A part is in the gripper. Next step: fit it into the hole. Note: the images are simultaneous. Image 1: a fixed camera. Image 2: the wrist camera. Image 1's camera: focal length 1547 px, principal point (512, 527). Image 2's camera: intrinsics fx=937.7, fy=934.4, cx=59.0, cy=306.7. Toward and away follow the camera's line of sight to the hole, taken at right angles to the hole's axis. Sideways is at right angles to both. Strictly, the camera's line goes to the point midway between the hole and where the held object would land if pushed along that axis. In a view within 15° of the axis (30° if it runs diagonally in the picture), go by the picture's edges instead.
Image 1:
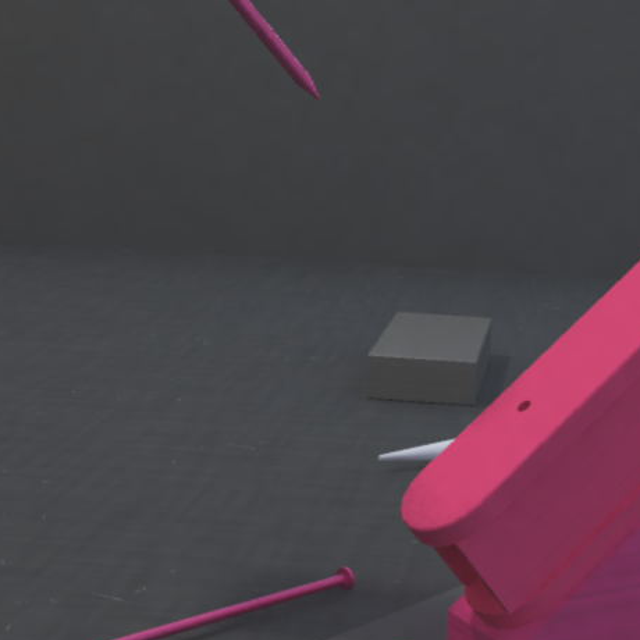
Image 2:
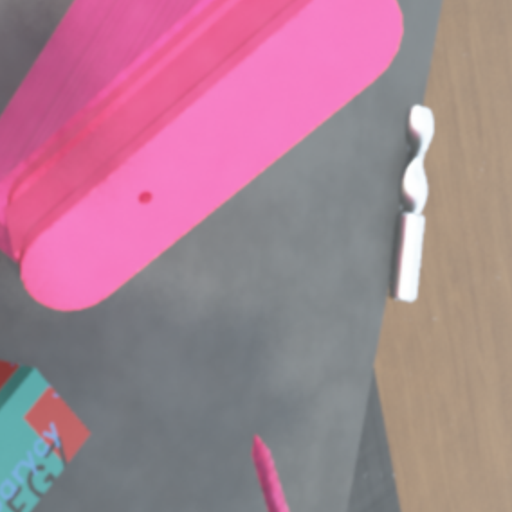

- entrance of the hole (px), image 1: (524, 405)
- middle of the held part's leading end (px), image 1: (318, 98)
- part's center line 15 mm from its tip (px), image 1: (265, 33)
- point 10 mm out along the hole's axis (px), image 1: (501, 372)
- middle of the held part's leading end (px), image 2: (255, 436)
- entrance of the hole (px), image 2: (145, 197)
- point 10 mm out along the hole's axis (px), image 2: (155, 220)
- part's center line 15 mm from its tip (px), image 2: (275, 504)
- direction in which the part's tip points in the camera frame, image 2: [-0.03, -0.55, 0.83]
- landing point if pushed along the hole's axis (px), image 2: (145, 195)
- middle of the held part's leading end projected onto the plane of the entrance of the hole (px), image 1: (524, 403)

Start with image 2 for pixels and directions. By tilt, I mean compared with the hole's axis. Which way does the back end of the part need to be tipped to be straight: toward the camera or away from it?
The back end needs to be tipped away from the camera.

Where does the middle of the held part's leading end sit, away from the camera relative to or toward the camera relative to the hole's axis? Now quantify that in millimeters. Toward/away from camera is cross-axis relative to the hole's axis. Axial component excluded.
toward, 1 mm

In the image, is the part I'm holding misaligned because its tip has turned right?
Yes

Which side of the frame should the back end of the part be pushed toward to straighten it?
Right
